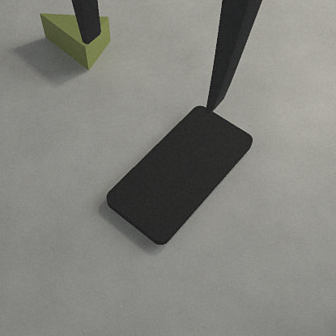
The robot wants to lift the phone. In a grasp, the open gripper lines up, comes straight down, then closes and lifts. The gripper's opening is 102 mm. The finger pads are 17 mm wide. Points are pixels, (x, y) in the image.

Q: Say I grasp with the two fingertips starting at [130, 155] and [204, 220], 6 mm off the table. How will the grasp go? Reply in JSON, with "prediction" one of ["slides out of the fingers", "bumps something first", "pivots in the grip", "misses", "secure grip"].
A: {"prediction": "secure grip"}
